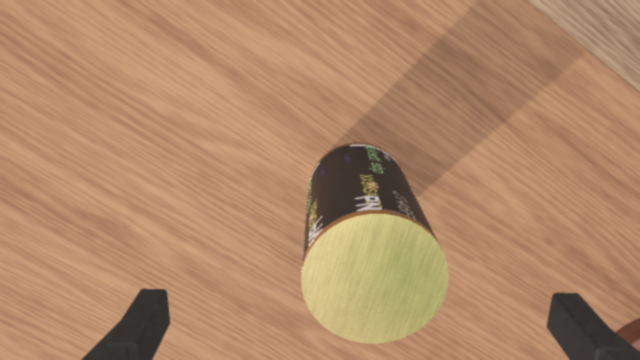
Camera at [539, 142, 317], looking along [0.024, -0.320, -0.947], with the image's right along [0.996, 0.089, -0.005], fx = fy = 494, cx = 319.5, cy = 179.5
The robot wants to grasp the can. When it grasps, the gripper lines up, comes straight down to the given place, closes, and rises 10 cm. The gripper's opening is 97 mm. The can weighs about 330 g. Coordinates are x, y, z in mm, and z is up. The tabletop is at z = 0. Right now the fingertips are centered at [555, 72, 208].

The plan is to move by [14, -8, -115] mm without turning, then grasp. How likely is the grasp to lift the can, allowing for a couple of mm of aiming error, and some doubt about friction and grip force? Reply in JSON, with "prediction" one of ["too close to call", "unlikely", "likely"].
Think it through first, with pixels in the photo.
Open fingertips: [268, 189] and [470, 191]
Their height above the table: 93 mm
Way in: clear.
The fingers overlap it by 29 mm from their tips.
They meet a corner or a slope.
That's too steep for friction to hold.
Answer: {"prediction": "unlikely"}

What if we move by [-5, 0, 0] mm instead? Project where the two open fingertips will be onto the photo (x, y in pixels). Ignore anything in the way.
[148, 304] and [527, 307]

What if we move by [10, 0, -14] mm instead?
[218, 281] and [561, 284]

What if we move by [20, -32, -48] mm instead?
[261, 312] and [523, 314]

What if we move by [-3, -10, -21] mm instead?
[179, 295] and [498, 298]

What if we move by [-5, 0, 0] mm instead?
[150, 305] and [529, 308]

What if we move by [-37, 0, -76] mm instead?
[132, 192] and [374, 194]

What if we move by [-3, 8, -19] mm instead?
[178, 245] and [515, 248]
